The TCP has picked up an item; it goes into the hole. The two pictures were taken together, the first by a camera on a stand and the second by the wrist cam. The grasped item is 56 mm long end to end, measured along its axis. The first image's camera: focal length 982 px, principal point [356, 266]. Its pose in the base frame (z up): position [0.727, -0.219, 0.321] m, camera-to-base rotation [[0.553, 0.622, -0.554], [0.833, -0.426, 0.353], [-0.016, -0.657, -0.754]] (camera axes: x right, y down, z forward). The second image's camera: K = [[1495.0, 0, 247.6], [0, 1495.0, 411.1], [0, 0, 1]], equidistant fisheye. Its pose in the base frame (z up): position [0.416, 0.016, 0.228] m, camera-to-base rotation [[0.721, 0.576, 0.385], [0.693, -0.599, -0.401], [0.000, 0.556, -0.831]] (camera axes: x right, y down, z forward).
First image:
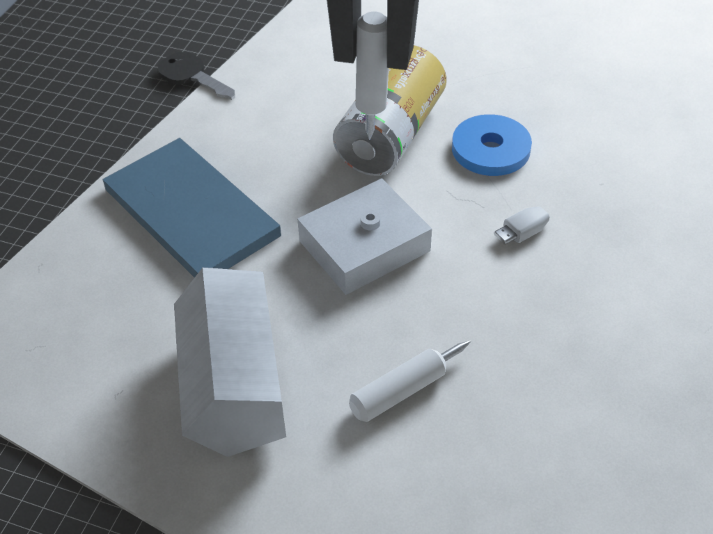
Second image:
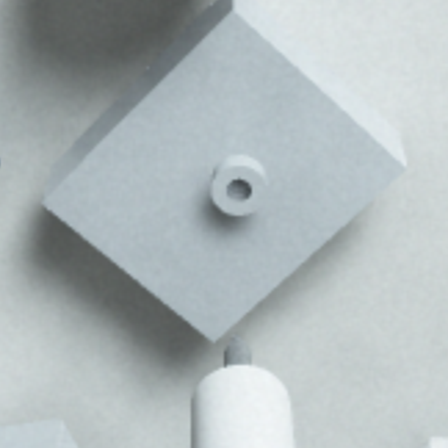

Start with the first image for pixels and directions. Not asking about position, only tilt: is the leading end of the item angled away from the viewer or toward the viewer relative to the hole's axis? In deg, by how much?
0°

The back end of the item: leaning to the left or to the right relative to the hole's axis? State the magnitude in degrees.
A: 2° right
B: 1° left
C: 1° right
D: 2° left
A

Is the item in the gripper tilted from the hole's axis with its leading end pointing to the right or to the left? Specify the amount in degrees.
left, 2°

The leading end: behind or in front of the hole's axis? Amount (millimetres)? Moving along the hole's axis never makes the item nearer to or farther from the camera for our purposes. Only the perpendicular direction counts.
behind, 0.2 mm

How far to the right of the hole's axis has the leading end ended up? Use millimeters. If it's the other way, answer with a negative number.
0.0

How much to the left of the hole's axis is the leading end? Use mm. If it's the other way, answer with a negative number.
0.0

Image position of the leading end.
[369, 139]

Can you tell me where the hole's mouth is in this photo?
[370, 217]

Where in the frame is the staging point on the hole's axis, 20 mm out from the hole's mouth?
[370, 183]

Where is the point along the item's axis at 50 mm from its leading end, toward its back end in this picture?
[373, 32]

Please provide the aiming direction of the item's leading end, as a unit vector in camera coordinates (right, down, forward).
[-0.02, 0.66, 0.75]

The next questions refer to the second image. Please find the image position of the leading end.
[236, 334]

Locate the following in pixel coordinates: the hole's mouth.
[238, 190]

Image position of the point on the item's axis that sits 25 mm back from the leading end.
[242, 443]

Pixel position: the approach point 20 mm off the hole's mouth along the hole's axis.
[238, 250]

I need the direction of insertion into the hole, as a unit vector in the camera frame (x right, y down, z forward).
[0.00, -0.56, 0.83]

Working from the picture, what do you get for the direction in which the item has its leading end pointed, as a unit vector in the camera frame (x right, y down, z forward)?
[-0.03, -0.54, 0.84]

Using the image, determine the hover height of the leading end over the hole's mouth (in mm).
43.9 mm

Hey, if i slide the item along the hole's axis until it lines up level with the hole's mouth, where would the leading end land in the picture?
[238, 189]

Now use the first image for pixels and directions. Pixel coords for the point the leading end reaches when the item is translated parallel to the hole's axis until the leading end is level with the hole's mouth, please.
[370, 216]
